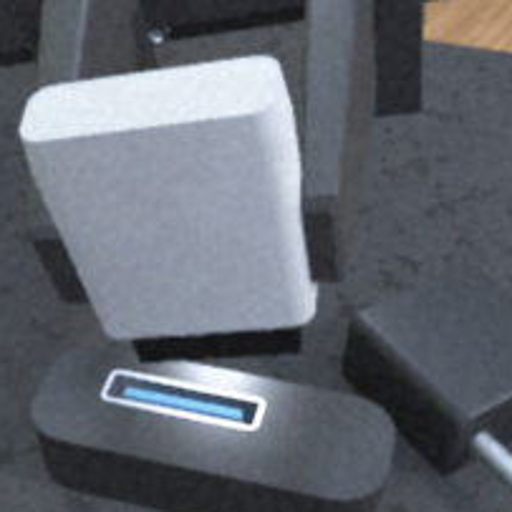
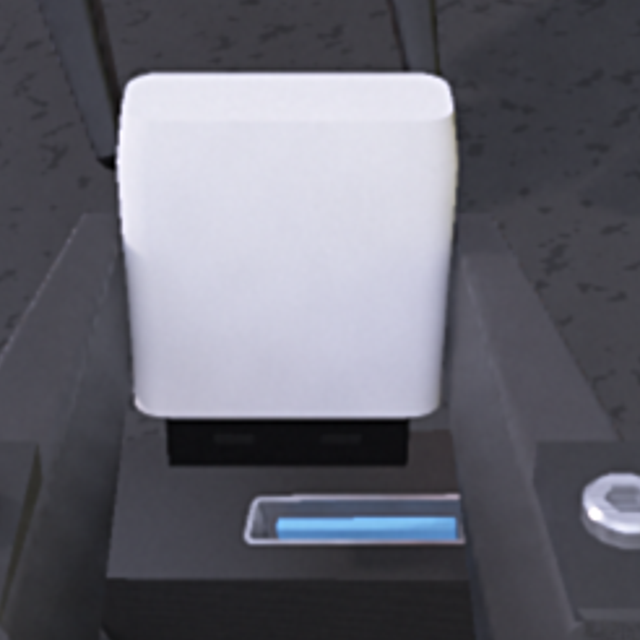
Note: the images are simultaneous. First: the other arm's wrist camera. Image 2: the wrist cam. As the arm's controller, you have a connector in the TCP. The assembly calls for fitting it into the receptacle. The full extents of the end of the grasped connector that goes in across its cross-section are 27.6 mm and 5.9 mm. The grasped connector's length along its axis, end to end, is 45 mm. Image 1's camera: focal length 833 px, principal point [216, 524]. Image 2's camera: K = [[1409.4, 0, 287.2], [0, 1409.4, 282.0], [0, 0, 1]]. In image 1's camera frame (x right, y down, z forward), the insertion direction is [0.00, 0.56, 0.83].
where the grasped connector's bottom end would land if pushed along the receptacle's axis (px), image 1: [220, 401]

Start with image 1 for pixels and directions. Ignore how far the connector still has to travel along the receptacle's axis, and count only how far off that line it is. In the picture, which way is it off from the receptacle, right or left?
right
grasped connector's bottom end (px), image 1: [220, 346]
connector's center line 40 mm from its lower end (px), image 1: [158, 138]
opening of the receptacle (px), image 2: [363, 519]
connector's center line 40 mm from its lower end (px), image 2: [287, 145]
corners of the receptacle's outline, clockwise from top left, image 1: [115, 372], [261, 402], [253, 427], [104, 396]
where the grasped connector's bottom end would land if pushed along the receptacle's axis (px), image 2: [308, 528]

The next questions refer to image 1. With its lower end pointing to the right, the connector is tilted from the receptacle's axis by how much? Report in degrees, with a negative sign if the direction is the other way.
+12

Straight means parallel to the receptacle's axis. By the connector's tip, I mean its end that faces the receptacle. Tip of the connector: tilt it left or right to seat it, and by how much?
Left by 12°

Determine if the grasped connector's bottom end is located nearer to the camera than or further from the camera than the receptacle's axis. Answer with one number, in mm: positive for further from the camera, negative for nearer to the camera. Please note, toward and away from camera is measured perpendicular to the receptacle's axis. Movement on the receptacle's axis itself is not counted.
-1

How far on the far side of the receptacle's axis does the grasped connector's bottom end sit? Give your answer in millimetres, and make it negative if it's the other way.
-1
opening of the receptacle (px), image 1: [182, 399]

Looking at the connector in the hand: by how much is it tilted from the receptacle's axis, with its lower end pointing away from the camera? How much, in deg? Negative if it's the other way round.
+5

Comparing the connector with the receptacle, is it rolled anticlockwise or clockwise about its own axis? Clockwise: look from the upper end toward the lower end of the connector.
anticlockwise

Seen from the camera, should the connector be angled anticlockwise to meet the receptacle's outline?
No
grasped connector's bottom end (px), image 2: [287, 452]

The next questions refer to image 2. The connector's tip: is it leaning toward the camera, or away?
toward

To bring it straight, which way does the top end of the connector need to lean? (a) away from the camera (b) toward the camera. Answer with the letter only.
b
